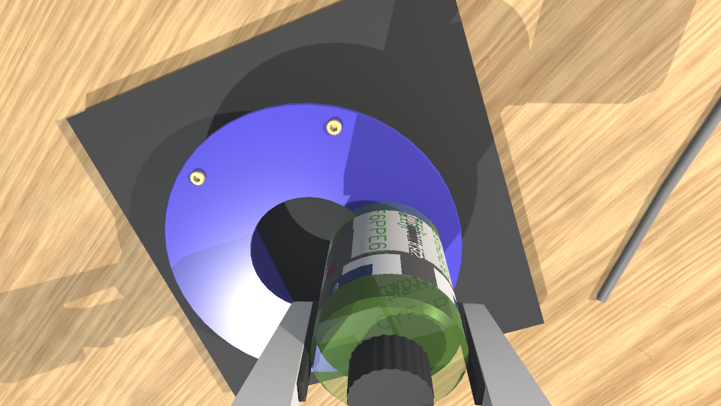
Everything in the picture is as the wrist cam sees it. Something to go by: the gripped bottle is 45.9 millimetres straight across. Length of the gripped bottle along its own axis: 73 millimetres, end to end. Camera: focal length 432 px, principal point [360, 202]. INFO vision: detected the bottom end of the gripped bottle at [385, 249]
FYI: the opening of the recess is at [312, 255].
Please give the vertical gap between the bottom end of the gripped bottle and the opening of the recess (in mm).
3.7
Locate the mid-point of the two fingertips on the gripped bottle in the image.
[387, 309]
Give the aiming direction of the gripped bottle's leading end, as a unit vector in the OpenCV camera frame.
[0.03, -0.44, 0.90]
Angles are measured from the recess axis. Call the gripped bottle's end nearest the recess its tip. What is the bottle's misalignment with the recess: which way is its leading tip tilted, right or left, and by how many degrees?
Left, 1.7 degrees
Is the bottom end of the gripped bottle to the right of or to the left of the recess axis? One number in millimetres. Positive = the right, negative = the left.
29.8
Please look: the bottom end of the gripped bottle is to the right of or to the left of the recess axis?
Right
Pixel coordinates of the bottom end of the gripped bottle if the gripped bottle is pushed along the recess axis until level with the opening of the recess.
[385, 245]
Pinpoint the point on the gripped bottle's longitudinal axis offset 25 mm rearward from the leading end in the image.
[386, 286]
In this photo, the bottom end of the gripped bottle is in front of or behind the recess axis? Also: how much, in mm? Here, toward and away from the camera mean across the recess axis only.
10.3 mm in front
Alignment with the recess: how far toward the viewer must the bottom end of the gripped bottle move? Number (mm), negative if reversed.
-10.3
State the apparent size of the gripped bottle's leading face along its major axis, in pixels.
101
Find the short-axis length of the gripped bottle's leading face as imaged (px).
86
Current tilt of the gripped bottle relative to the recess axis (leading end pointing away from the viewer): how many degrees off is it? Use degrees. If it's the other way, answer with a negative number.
-4.8
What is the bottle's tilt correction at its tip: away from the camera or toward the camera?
The tip needs 4.8° away from the camera.
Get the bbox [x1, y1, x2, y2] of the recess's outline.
[250, 197, 374, 308]
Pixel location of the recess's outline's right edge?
[374, 265]
